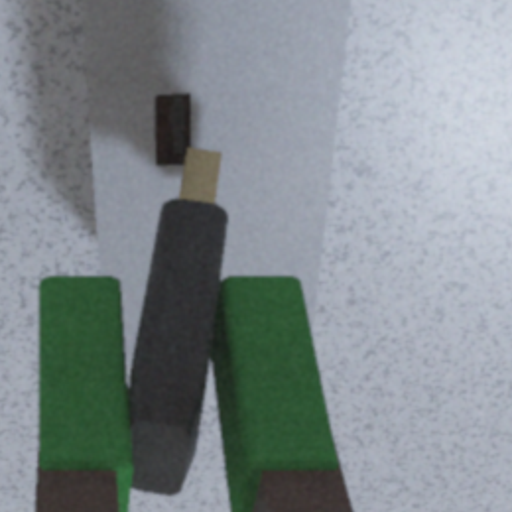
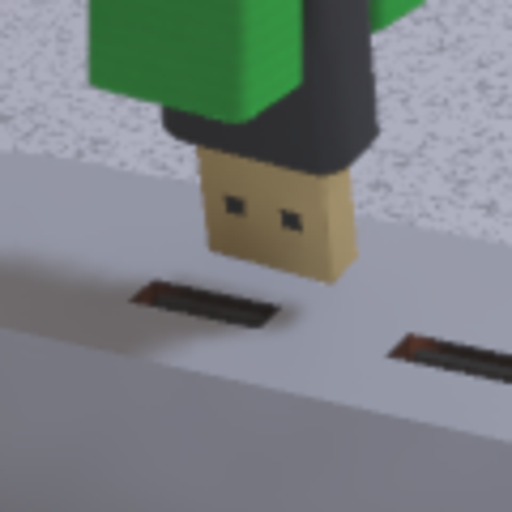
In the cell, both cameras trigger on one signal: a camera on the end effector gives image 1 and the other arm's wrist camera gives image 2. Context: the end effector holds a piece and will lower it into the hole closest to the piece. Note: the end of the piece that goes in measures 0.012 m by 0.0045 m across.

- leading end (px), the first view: [200, 182]
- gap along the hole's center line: 4 mm

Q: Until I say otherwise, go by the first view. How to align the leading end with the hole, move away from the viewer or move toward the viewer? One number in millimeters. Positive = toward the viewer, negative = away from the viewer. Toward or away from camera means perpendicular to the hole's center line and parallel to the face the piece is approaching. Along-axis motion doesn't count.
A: 6

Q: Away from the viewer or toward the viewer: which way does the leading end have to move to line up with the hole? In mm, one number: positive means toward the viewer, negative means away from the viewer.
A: 6
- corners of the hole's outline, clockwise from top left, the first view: [154, 95], [191, 92], [190, 164], [155, 166]
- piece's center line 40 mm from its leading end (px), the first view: [161, 431]
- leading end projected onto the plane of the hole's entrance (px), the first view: [197, 161]
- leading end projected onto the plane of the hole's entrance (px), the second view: [283, 300]
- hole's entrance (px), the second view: [205, 304]

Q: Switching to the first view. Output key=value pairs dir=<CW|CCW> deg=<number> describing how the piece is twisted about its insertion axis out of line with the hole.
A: dir=CW deg=4.7

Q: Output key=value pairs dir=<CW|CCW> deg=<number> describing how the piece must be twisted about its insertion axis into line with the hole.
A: dir=CCW deg=4.7
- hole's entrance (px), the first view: [172, 130]
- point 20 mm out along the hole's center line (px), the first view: [186, 238]
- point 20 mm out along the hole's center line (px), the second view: [201, 79]
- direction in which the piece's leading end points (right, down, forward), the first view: [0.20, -0.70, 0.69]

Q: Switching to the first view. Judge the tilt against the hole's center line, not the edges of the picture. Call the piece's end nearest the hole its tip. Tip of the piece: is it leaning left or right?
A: Right.

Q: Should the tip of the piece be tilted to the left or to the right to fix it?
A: The tip should be tilted to the left.

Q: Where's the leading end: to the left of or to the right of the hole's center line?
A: right

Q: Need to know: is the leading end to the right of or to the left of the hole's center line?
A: right
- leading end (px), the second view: [282, 255]
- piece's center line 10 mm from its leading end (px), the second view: [272, 154]
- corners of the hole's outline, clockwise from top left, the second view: [126, 301], [153, 278], [284, 306], [259, 330]
